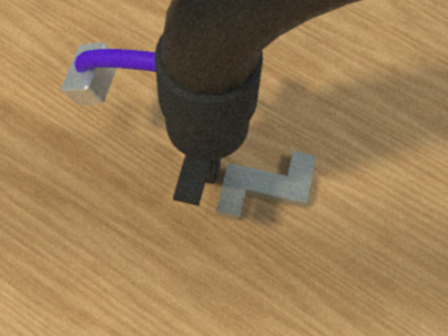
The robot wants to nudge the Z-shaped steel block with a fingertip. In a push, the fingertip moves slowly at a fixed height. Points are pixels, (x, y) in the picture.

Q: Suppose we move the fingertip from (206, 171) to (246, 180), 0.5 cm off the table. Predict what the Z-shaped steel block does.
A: It slides along with almost no turn.
